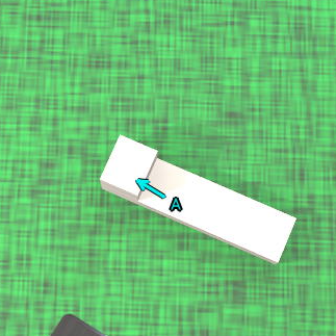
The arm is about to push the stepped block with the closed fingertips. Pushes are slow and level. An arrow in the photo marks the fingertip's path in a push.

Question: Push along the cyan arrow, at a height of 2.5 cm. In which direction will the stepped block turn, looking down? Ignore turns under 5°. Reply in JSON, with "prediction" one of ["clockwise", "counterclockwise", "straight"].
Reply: {"prediction": "straight"}
